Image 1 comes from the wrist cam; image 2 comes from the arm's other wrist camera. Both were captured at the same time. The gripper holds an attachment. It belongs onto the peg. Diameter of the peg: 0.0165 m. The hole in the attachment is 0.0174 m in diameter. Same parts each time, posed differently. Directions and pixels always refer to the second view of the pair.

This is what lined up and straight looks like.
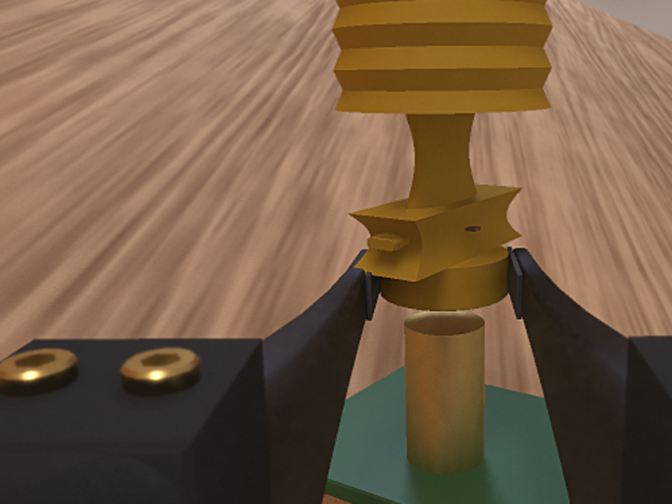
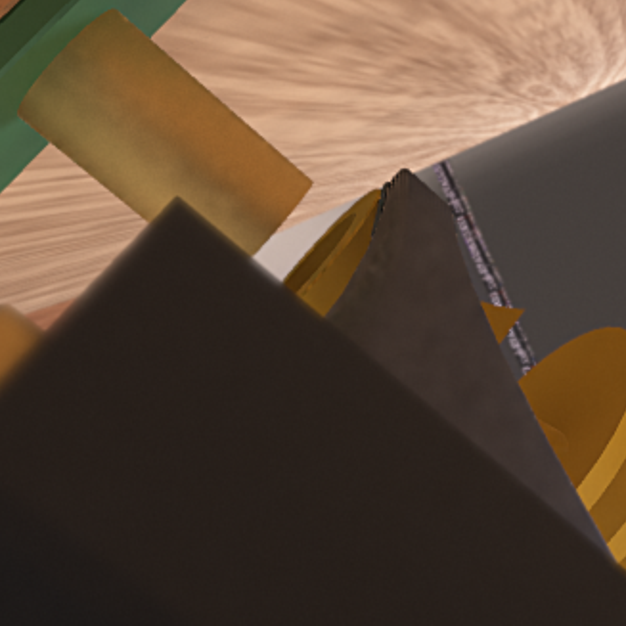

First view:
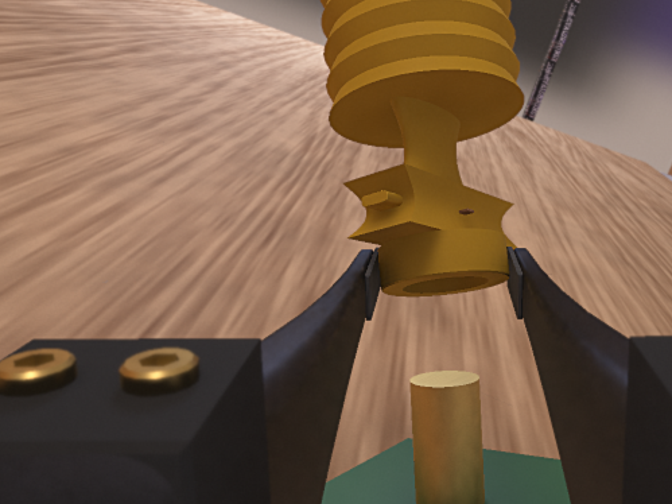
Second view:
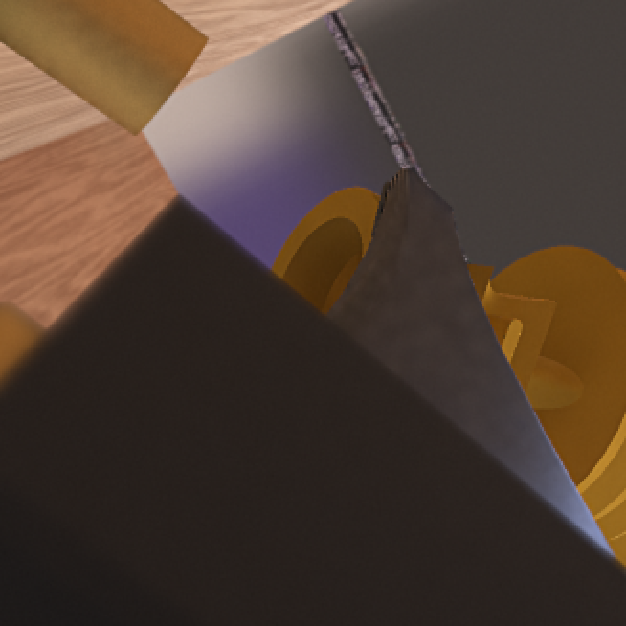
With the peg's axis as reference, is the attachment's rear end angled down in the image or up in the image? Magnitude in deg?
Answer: 8 degrees up
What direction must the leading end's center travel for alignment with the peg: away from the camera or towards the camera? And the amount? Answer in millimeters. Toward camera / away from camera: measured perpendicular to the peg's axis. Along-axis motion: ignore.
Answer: 25.1 mm away
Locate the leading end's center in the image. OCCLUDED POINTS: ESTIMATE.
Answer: [316, 282]
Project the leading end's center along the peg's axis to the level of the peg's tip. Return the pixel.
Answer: [138, 158]
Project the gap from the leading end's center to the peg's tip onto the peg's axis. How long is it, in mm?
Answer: 25.1 mm

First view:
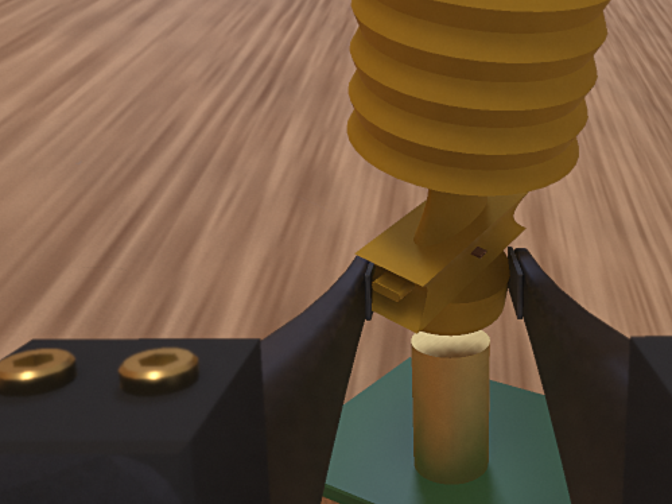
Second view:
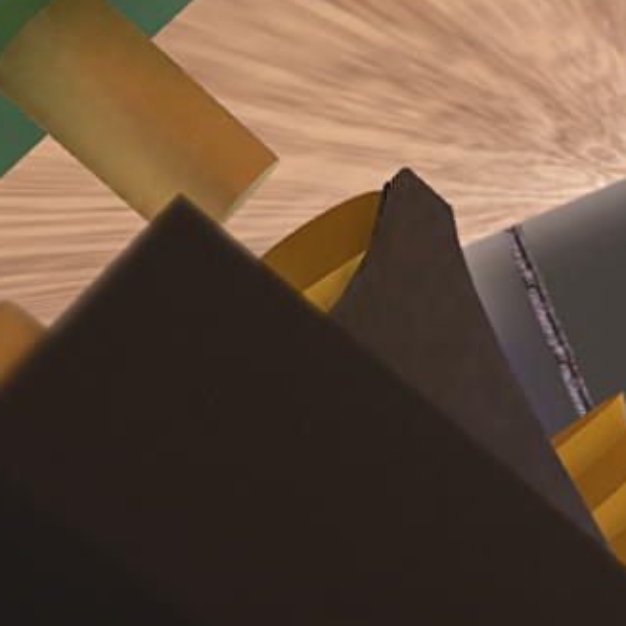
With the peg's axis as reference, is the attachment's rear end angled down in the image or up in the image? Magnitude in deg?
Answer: 11 degrees down
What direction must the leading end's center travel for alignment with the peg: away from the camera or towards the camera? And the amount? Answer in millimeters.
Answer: 0.1 mm away
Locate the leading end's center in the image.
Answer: [306, 254]
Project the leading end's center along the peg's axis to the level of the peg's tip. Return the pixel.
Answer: [244, 197]
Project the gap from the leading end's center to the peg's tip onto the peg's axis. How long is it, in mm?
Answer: 10.3 mm

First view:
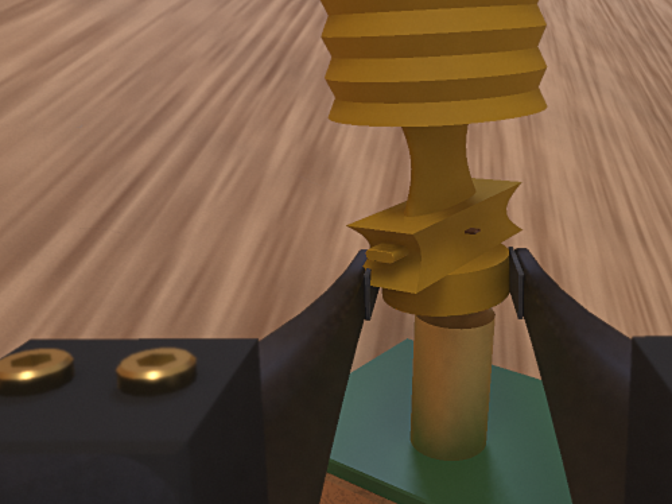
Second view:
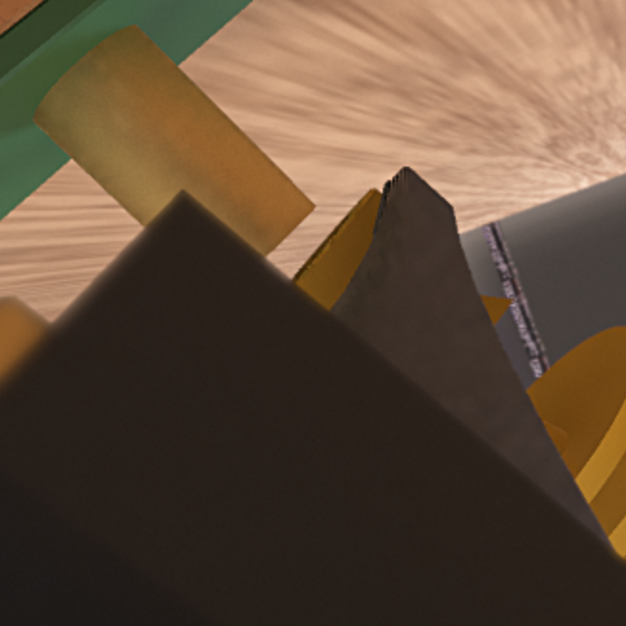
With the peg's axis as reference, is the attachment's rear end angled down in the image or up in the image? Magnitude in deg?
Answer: 5 degrees up
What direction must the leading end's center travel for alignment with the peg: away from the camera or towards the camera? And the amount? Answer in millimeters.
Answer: 0.6 mm away
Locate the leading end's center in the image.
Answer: [305, 266]
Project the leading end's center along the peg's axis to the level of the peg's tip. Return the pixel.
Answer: [280, 242]
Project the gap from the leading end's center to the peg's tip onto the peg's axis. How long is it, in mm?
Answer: 4.3 mm

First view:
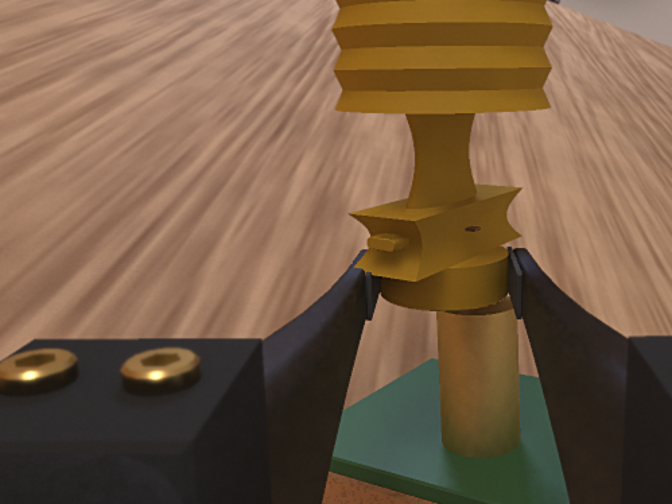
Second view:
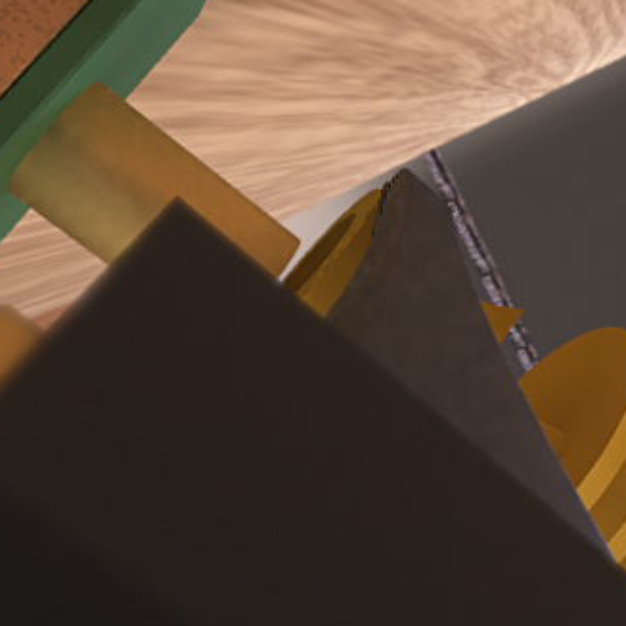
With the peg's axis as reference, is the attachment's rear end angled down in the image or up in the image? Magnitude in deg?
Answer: 2 degrees down
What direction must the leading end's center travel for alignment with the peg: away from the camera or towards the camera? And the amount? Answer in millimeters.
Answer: 2.0 mm away
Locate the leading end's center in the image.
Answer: [308, 266]
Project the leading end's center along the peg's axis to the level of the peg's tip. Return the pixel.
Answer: [291, 253]
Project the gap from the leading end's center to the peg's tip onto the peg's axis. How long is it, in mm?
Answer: 2.6 mm
